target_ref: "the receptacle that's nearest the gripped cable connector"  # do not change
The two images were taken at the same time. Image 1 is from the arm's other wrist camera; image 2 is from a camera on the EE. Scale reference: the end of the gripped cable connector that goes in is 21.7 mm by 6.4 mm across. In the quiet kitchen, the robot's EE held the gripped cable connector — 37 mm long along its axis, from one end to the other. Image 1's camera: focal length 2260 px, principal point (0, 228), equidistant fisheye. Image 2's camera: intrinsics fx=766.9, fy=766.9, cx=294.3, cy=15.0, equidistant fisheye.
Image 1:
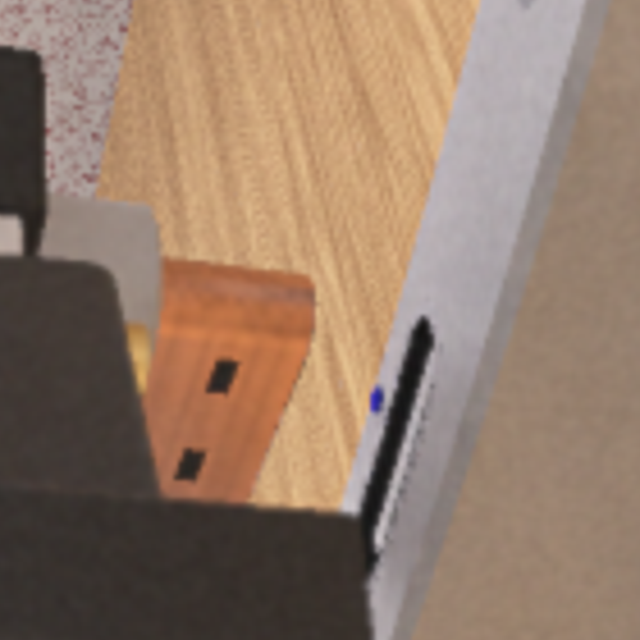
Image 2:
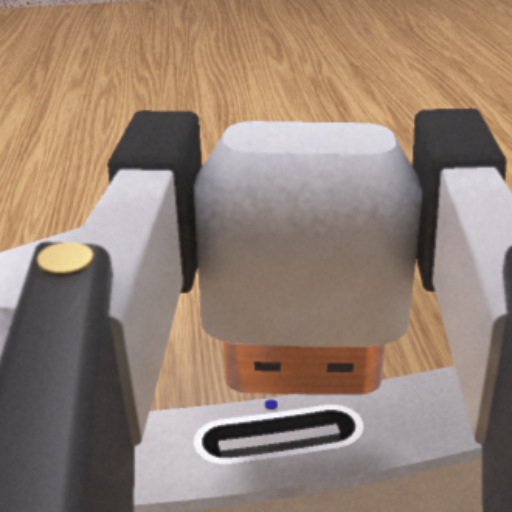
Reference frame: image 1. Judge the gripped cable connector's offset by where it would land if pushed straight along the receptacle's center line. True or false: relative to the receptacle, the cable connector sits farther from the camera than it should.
False
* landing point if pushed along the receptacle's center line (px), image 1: (404, 405)
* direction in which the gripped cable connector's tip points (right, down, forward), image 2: [-0.02, 0.97, 0.25]
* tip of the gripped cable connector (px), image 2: (303, 380)
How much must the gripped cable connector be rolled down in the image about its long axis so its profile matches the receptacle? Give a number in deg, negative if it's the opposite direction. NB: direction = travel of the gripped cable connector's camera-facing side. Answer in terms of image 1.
-12.7
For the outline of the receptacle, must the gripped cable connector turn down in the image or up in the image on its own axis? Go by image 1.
up
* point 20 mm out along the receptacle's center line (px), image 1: (119, 430)
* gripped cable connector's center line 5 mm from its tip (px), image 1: (206, 386)
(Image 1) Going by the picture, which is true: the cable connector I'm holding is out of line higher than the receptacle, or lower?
higher
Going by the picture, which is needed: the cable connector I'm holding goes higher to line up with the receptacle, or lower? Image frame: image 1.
lower
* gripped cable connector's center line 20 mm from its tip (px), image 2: (306, 262)
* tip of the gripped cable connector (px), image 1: (275, 394)
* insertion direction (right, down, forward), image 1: [0.99, 0.10, 0.10]
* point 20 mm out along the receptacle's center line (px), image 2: (276, 328)
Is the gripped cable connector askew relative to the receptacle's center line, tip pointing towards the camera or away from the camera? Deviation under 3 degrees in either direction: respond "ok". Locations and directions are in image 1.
ok
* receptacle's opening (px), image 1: (394, 453)
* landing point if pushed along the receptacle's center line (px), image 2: (303, 426)
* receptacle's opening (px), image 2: (279, 434)
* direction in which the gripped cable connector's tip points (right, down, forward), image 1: [0.99, 0.12, 0.11]
